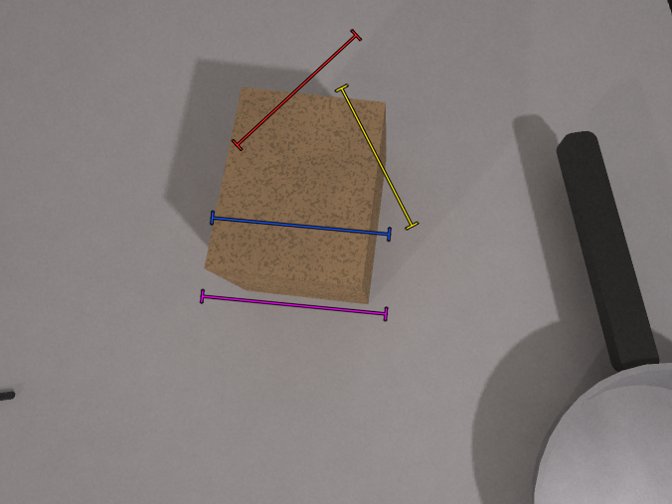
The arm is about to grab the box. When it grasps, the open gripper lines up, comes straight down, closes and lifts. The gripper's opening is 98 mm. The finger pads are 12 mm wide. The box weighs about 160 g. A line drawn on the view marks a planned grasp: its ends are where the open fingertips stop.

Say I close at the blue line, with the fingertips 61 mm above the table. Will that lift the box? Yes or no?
Yes
